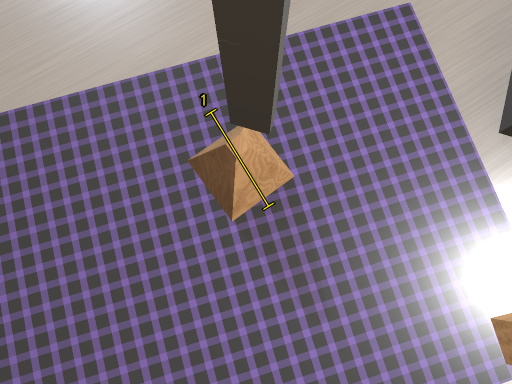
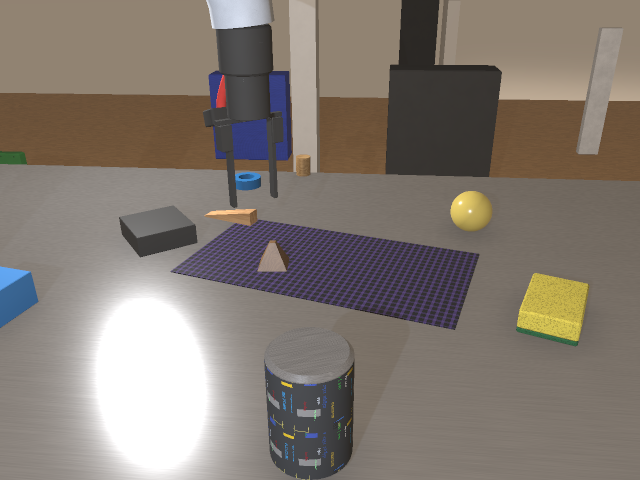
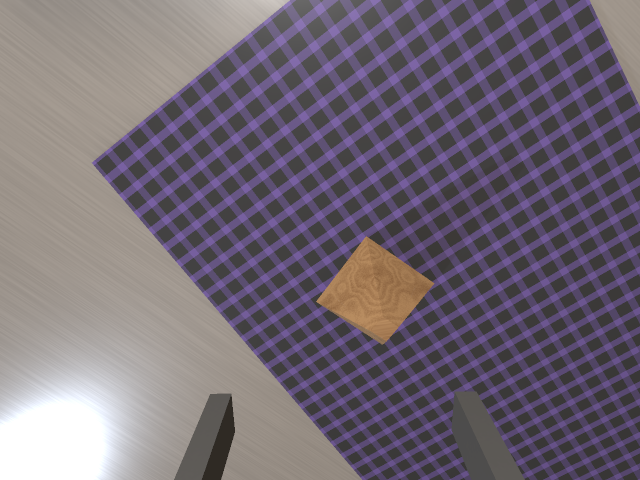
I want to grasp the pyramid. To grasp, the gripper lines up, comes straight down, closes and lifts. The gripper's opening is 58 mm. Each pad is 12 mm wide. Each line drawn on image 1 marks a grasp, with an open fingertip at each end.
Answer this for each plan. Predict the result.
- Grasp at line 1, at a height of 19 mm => It's held firmly, and lifts cleanly.
